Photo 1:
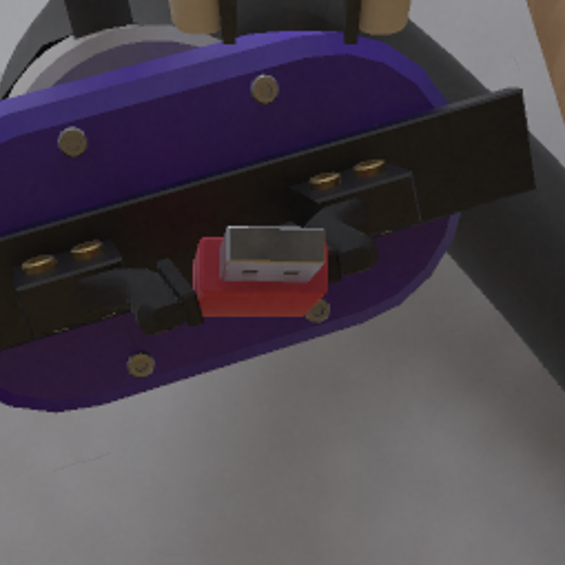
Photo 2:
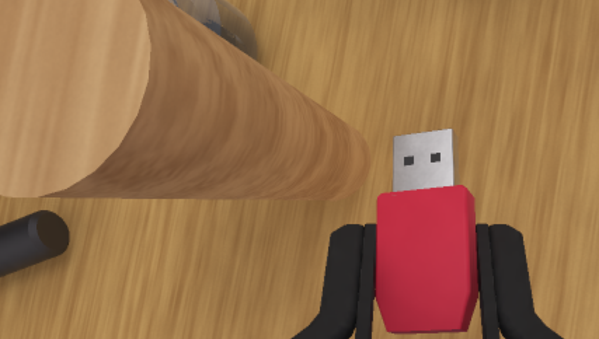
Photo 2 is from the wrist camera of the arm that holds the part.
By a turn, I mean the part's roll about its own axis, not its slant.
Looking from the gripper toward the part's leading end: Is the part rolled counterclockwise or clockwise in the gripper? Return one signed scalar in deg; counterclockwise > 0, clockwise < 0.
18
